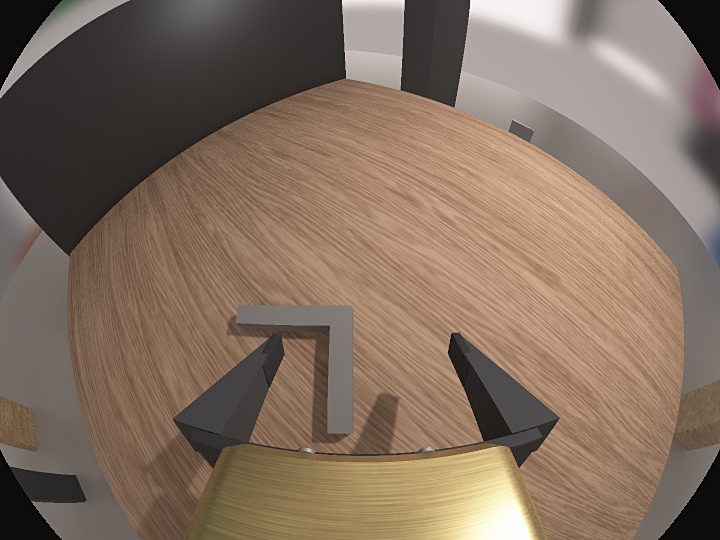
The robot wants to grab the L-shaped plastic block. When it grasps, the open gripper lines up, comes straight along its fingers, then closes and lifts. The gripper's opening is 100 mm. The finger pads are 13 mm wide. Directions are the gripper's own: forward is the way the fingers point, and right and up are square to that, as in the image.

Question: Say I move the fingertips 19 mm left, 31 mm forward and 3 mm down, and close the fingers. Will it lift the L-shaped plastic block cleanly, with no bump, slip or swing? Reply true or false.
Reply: false

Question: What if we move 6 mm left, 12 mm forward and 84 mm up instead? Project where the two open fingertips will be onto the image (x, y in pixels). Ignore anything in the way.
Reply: [264, 199] and [447, 196]

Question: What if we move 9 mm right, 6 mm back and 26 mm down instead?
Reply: [301, 383] and [457, 379]

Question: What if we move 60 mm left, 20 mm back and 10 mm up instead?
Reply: [183, 339] and [345, 353]
